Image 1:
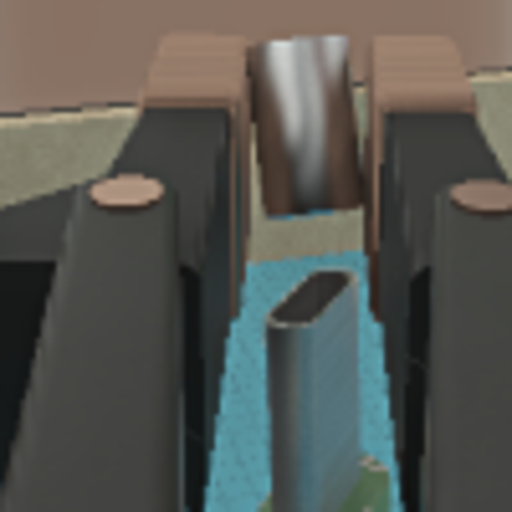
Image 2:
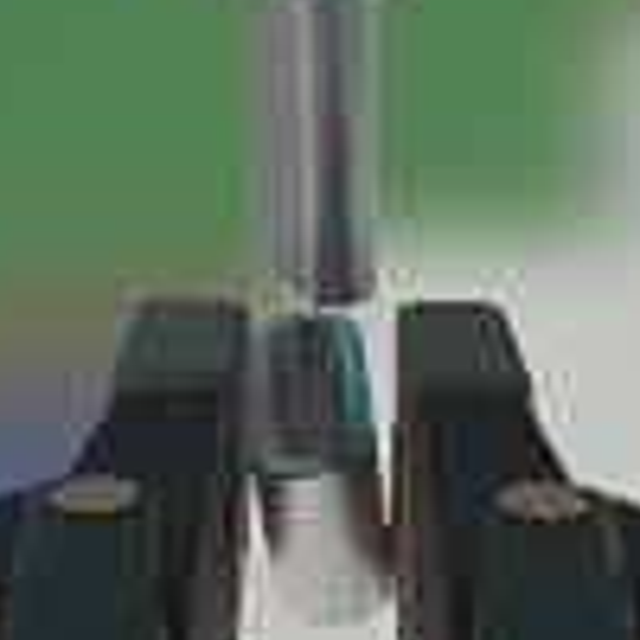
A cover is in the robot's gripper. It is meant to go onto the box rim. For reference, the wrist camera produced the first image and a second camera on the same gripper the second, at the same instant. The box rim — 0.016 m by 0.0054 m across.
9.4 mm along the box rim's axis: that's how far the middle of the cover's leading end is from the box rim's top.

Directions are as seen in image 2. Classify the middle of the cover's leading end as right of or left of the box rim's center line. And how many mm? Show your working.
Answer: Leading end at (305, 385), box rim at (313, 269)
Gap along the axis ≈ 9.4 mm
Pushed straight on, it lands at (301, 271)
Its miss has a component of 11.9 px left
Scale that way ≈ 13.37 px/mm
Offset = 11.9 / 13.37 = 0.9 mm
Answer: 0.9 mm left

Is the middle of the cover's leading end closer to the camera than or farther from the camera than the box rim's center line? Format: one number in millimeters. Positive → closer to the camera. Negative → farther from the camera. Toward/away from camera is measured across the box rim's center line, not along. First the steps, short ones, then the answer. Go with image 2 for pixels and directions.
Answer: Image 2: leading end at (305, 385), box rim at (313, 269)
Image 1: leading end at (318, 208), box rim at (312, 296)
Let g be the gap along the axis, d the offset away from image 2's camera, and s the offset to the right in image 2
s ≈ -0.9 mm
In image 2 it looks 9.0 mm out along the axis: 0.94 g - 0.35 d = 9.0
In image 1 it looks 8.5 mm out along the axis: 0.92 g + 0.38 d + 0.01 s = 8.5
Solving: g = 9.4 mm, d = -0.4 mm
Answer: 0.4

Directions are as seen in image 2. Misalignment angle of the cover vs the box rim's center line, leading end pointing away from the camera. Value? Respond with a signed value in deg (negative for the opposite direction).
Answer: -14

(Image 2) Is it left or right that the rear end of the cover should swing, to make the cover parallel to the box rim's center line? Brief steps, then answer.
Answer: Leading end at (305, 385)
10 mm back along its center line: (322, 480)
If it were straight, that would be at (309, 499)
The difference has a component of 12.8 px right
At about 12.45 px/mm, that's 12.8 / 12.45 = 1.0 mm
Its rear end leans asin(1.0 / 10) = 6° that way, so its leading end points left
Answer: Left

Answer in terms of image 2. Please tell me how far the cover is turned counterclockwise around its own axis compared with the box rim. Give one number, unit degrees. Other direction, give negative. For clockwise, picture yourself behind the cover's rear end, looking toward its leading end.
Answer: 19
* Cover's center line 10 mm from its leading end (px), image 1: (306, 107)
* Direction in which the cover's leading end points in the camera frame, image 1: [0.12, 0.99, -0.06]
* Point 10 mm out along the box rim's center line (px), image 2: (317, 389)
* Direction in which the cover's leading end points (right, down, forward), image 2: [-0.13, -0.79, -0.60]
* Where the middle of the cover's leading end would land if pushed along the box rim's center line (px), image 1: (321, 297)

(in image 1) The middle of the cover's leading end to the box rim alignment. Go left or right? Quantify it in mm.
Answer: 0.9 mm left

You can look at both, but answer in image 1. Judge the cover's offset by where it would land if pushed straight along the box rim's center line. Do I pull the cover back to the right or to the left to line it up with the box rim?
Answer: left
